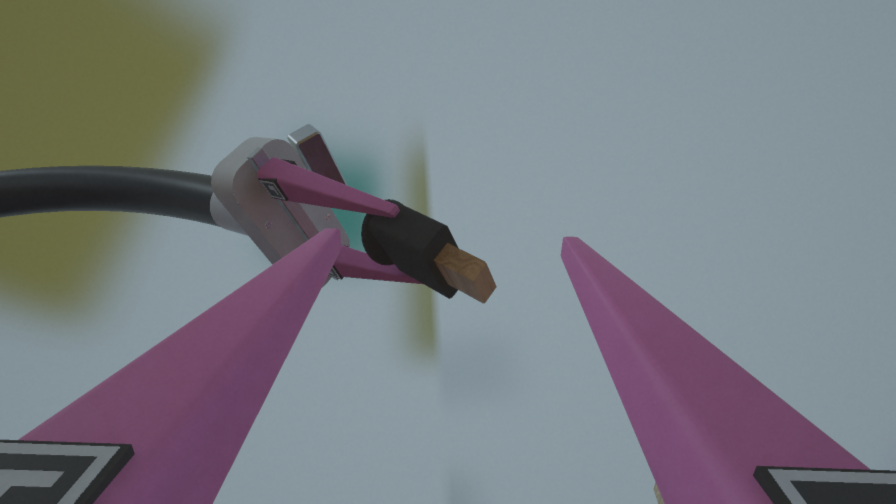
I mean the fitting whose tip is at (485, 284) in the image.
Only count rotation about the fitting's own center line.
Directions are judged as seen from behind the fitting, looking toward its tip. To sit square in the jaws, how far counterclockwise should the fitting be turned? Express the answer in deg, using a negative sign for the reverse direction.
8
